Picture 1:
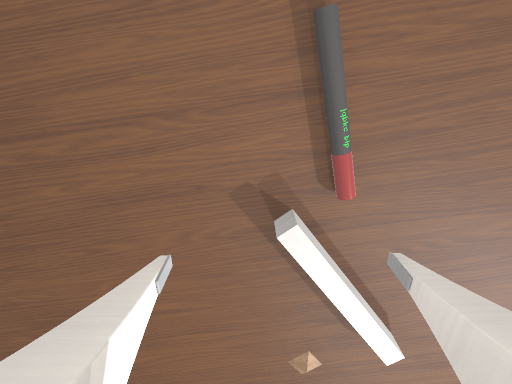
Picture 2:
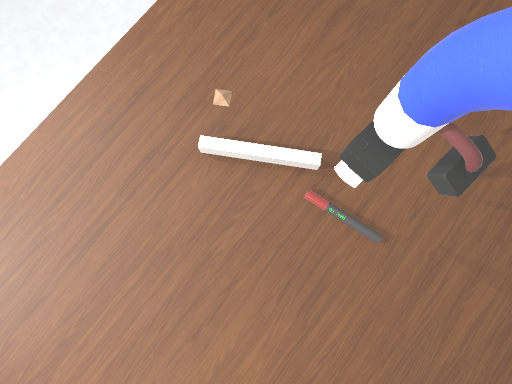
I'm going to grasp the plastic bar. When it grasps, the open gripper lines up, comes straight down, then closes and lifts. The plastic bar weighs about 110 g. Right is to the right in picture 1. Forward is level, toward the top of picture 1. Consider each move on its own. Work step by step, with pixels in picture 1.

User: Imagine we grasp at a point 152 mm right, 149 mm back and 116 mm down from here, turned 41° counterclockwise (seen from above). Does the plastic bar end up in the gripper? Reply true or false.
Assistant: Open fingertips: [371, 326] and [448, 283]
Their height above the table: 9 mm
Way in: a finger hits the plastic bar at [380, 345].
Answer: false

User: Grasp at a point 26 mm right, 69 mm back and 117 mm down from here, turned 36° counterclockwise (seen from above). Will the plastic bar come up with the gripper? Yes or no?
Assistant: Open fingertips: [254, 265] and [335, 216]
Their height above the table: 8 mm
Way in: clear.
The fingers overlap it by 21 mm from their tips.
Width at the pads: 20 mm
Once gripped, the pads press on it head-on.
Weight: about 110 g
Center of mass: [343, 293], 77 mm horizontally from the middle of where it's gripped
The pads can hold that.
Answer: Yes

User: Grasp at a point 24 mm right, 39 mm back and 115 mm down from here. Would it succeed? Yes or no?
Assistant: Open fingertips: [242, 214] and [343, 213]
Their height above the table: 10 mm
Way in: clear.
The fingers overlap it by 19 mm from their tips.
They meet a corner or a slope.
That's too steep for friction to hold.
Answer: No
